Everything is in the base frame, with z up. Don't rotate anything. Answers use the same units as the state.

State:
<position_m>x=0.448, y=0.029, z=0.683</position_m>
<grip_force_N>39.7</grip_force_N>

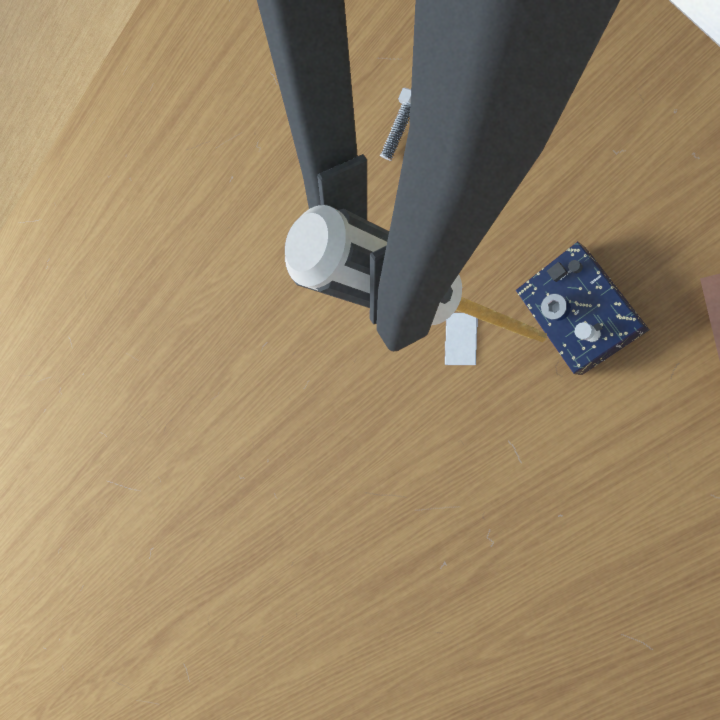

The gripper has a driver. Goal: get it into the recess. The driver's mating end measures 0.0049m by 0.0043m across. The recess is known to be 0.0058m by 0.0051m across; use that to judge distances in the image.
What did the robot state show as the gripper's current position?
x=0.448, y=0.029, z=0.683
